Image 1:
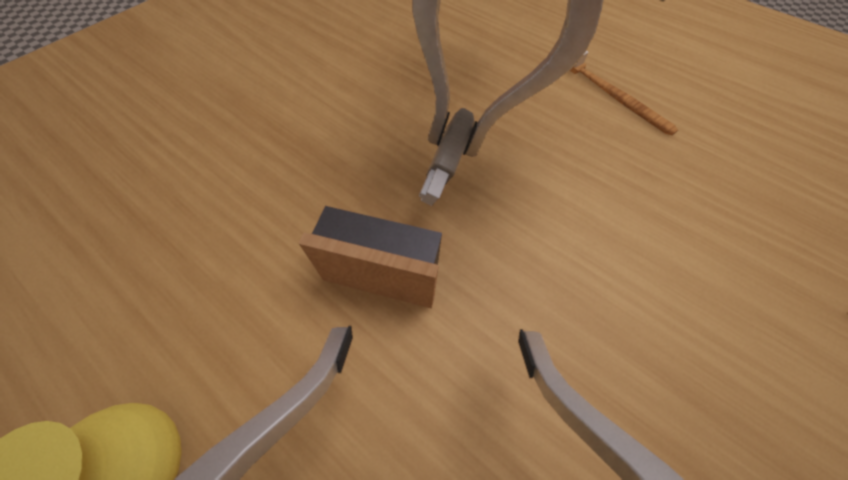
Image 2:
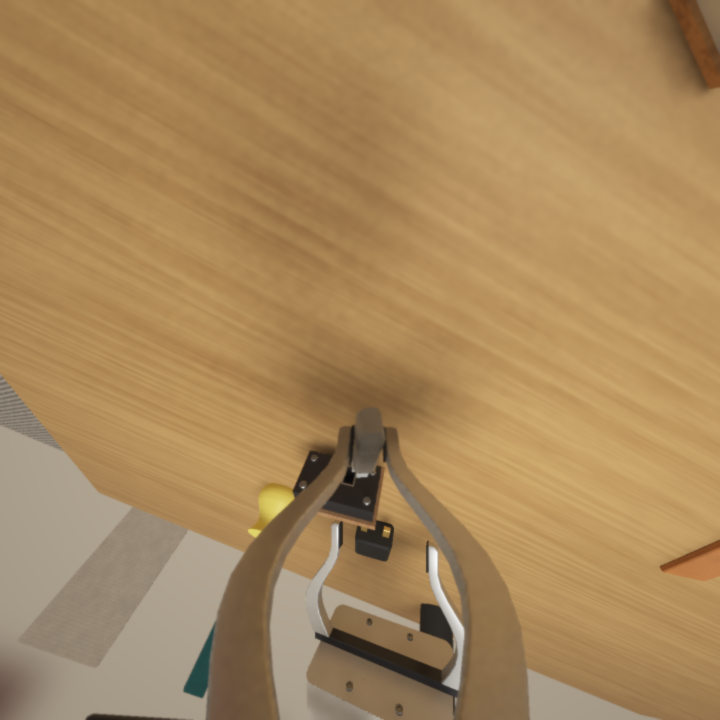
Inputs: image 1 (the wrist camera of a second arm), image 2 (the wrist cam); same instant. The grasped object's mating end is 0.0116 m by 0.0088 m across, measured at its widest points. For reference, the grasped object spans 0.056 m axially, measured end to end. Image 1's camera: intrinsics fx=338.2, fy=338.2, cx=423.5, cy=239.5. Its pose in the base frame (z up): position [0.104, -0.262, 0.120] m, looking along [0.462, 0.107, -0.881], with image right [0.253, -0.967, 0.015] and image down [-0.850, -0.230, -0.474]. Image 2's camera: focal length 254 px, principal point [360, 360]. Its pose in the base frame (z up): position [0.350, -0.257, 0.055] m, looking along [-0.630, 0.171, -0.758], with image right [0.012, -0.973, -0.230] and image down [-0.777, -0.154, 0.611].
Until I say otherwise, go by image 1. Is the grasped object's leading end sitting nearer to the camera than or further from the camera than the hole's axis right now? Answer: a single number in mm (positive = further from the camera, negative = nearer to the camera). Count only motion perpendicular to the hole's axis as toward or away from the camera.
-7.0

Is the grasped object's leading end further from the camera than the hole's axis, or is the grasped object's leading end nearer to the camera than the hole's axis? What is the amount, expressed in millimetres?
nearer, 7.0 mm

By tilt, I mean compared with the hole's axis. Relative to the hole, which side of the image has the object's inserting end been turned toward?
Left

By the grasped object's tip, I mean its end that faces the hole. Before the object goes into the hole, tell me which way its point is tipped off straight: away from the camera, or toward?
Away

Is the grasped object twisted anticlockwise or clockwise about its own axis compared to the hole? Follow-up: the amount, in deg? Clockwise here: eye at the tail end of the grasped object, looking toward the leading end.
anticlockwise, 19.3°

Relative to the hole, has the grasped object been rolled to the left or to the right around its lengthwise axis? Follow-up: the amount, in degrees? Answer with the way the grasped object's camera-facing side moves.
right, 19.3°

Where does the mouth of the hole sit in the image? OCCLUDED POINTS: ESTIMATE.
[399, 242]

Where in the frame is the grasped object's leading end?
[429, 199]

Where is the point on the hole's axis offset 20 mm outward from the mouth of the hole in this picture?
[410, 209]

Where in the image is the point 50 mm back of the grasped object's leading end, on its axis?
[460, 125]

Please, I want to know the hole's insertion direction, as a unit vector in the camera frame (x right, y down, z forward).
[-0.25, 0.85, -0.46]

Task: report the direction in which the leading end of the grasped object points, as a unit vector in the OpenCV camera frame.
[-0.35, 0.87, -0.35]

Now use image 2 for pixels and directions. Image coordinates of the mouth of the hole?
[349, 475]

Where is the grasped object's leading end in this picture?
[360, 467]

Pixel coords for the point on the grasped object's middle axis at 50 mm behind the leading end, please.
[370, 426]

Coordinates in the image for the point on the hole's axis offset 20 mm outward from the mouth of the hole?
[349, 460]

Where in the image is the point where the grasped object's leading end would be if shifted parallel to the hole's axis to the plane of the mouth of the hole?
[360, 486]

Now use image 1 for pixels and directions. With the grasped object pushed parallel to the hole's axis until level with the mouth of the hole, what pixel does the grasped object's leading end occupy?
[416, 241]

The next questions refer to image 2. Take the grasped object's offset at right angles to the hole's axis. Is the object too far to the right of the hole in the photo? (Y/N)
Y

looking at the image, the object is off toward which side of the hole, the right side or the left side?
the right side
